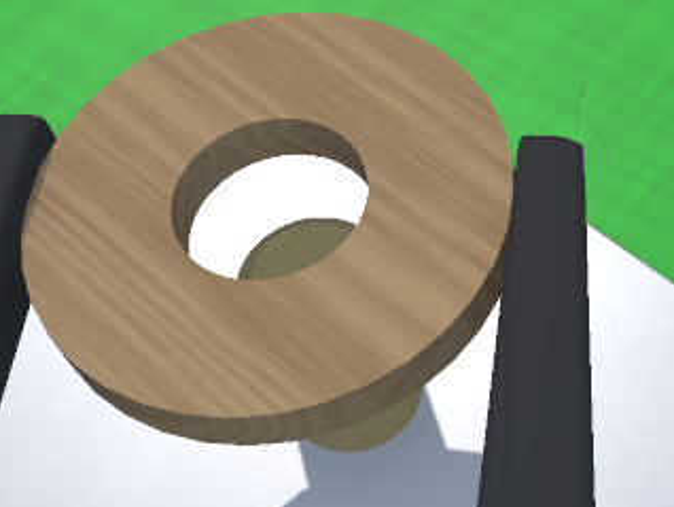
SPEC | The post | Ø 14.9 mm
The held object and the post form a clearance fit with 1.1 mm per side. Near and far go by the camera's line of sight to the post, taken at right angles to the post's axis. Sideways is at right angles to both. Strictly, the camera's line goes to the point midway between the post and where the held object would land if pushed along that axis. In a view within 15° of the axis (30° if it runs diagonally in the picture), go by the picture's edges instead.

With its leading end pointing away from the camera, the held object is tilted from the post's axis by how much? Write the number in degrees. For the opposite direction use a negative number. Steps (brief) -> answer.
If it were straight, the held object would be seen about 35° from end-on
It's seen about 37° from end-on
Its top leans 37 - 35 = 2° farther from the camera, so its leading end points closer to the camera
Final answer: -2

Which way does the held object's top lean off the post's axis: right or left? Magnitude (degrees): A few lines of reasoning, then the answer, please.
Leading end at [284, 231]
10 mm back along its center line: [256, 165]
If it were straight, that would be at [259, 168]
The difference has a component of 2.0 px left
At about 12.13 px/mm, that's 2.0 / 12.13 = 0.2 mm
Its top leans asin(0.2 / 10) = 1° that way, so its leading end points right
Final answer: Left, 1°

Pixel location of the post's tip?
[309, 271]

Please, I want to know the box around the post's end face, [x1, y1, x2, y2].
[251, 223, 366, 322]

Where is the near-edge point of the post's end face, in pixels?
[327, 317]

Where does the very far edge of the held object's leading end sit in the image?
[221, 67]

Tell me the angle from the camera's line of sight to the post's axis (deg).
33°

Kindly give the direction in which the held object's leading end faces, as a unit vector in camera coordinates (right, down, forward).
[0.03, 0.54, 0.84]

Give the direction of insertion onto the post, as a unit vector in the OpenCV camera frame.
[0.00, 0.52, 0.85]

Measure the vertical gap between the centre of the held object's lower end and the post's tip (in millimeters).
7.3 mm

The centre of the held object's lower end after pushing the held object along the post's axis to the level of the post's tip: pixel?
[300, 272]
